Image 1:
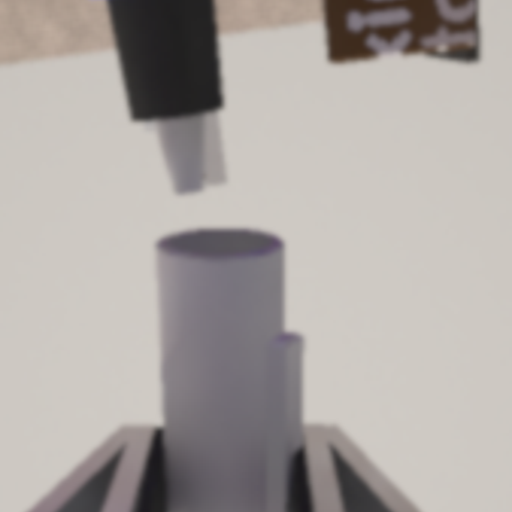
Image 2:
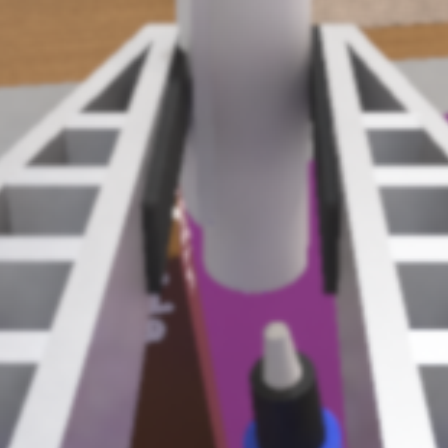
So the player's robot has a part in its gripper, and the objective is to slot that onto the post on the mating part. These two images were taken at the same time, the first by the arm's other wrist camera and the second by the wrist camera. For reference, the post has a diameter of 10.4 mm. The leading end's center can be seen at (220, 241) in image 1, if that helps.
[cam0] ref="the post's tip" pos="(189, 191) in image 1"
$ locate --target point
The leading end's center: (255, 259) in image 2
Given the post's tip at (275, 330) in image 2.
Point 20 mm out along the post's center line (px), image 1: (215, 374)
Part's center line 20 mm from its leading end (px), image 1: (223, 409)
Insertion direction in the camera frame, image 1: [-0.12, -0.92, -0.38]
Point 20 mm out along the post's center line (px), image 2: (258, 207)
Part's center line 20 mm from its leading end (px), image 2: (254, 134)
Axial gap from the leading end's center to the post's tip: 7.0 mm
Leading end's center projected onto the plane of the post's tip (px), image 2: (261, 299)
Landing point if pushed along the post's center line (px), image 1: (211, 177)
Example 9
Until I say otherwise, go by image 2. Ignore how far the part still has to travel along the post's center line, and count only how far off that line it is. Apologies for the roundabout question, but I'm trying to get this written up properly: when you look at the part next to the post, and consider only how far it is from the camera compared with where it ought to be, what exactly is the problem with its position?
It's too far from the camera
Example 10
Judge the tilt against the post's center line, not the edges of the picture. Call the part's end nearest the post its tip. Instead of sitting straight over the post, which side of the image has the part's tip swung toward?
Left
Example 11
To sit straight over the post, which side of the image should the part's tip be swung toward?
Right
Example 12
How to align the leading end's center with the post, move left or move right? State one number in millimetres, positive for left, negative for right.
-1.4
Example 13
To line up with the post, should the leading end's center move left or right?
Right
